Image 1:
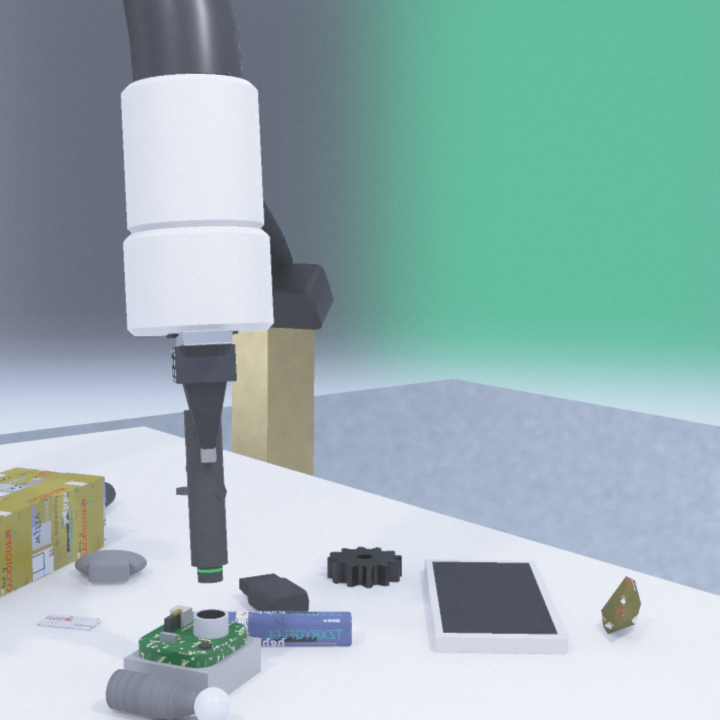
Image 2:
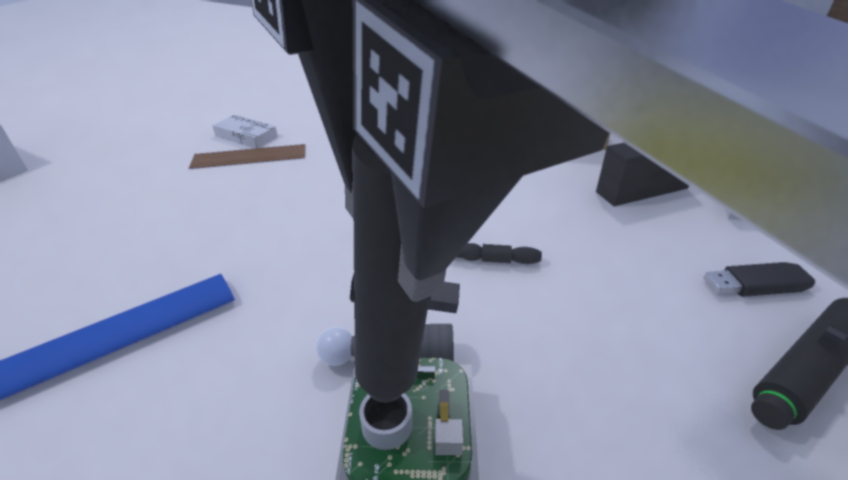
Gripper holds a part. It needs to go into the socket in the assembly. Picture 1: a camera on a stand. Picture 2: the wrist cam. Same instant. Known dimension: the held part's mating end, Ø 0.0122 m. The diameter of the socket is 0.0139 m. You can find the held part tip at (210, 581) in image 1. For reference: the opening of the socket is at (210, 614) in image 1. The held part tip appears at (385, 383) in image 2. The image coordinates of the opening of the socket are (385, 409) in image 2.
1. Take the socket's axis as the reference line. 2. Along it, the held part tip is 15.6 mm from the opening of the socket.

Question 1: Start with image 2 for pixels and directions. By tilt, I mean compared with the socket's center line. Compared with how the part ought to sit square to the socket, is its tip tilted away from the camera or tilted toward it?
Away from the camera
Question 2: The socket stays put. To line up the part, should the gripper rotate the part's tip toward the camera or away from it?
Rotate the tip 7° toward the camera.
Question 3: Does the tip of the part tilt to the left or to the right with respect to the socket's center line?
left
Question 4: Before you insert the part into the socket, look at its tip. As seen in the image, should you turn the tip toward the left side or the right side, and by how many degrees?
The right side, 5 degrees
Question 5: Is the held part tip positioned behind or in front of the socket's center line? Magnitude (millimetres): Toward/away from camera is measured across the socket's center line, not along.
in front, 1 mm
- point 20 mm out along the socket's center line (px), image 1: (210, 573)
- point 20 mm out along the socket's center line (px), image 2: (381, 370)
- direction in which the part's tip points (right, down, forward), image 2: [-0.10, 0.72, 0.69]
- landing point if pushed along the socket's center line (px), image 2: (388, 413)
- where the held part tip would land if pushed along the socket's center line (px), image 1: (210, 613)
